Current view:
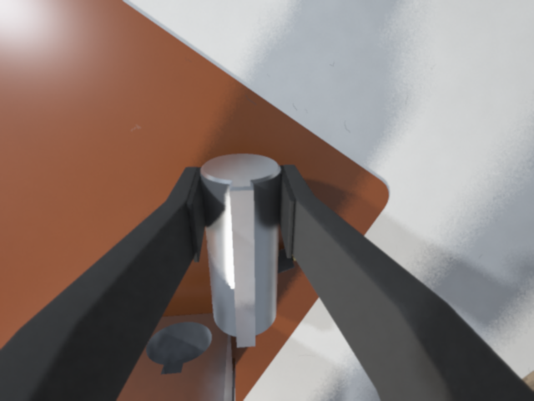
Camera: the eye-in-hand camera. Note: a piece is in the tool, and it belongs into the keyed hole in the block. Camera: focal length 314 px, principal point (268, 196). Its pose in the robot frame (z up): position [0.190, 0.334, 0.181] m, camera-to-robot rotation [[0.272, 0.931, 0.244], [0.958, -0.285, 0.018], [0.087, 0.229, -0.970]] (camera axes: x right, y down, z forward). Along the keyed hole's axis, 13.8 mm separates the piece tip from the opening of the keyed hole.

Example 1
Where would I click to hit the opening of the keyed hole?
(179, 341)
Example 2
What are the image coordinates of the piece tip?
(245, 312)
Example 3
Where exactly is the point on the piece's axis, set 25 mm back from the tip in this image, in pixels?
(243, 271)
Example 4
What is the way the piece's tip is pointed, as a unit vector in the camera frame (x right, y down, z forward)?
[-0.01, 0.90, 0.44]
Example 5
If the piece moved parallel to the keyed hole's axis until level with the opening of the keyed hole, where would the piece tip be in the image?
(246, 337)
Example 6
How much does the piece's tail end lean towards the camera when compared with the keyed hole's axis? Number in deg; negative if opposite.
13
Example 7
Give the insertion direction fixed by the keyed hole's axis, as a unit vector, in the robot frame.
[0.97, -0.25, 0.00]
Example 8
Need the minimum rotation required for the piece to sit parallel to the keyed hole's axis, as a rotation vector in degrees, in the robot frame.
[-3, -13, 1]
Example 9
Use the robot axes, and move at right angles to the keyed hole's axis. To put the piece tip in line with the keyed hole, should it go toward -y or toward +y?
-y
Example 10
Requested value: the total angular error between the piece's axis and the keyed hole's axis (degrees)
13
